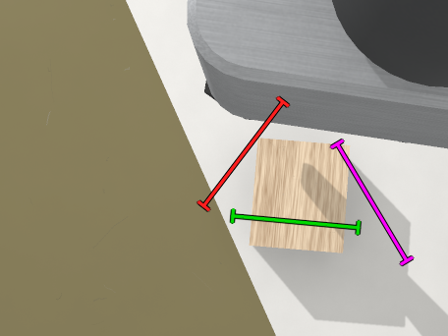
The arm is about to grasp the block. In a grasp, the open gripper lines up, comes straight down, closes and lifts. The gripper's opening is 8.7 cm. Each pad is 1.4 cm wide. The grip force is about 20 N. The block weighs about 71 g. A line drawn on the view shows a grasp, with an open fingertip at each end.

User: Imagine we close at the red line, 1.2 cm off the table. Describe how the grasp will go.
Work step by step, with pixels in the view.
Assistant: Open fingertips: [203, 205] and [283, 101]
Way in: clear.
The fingers overlap it by 1.8 cm from their tips.
They meet a corner or a slope.
That's too steep for friction to hold.
Answer: It slips out as the fingers close.
